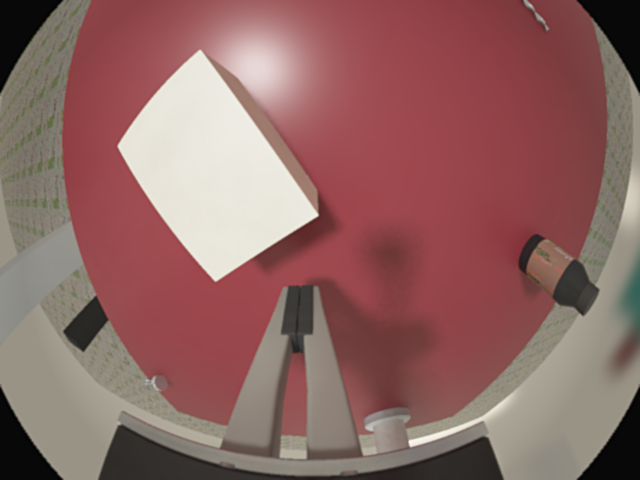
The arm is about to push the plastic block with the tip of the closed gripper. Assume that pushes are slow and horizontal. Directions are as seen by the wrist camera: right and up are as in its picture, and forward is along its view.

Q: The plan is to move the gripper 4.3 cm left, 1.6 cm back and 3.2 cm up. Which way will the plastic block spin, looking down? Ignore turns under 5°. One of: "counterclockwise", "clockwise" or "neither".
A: clockwise

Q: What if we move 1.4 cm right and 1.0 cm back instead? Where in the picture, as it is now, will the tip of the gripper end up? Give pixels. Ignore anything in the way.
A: (326, 299)

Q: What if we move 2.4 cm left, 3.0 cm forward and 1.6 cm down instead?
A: (273, 305)
